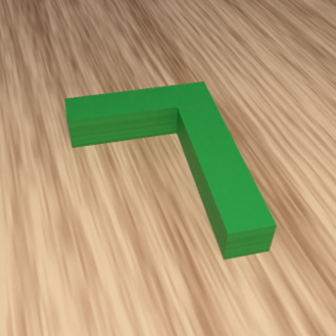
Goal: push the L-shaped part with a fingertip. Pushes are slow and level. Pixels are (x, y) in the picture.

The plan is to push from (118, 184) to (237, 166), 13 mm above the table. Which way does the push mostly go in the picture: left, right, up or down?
right

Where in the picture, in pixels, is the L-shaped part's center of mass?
(178, 141)

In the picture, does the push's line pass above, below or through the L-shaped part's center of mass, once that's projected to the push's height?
Below it

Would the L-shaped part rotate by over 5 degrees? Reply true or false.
true
